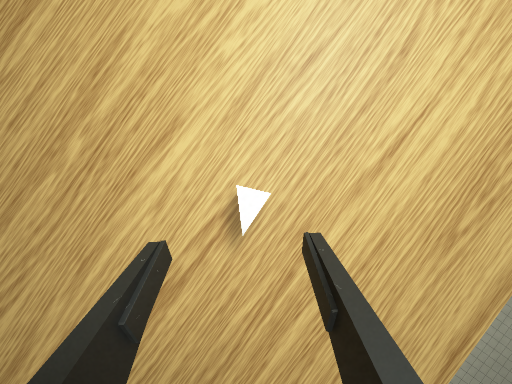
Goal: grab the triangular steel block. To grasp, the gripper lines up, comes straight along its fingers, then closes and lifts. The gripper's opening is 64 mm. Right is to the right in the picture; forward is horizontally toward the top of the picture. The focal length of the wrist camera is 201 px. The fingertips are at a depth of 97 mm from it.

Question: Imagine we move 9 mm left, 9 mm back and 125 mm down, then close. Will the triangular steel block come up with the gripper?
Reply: Yes

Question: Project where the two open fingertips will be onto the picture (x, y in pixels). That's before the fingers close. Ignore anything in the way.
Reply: (209, 224) and (267, 220)

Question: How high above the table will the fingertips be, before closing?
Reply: 26 mm

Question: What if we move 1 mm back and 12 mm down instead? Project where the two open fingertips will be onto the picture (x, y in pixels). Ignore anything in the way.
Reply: (178, 245) and (297, 238)

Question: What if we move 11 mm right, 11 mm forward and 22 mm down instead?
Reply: (203, 220) and (312, 214)
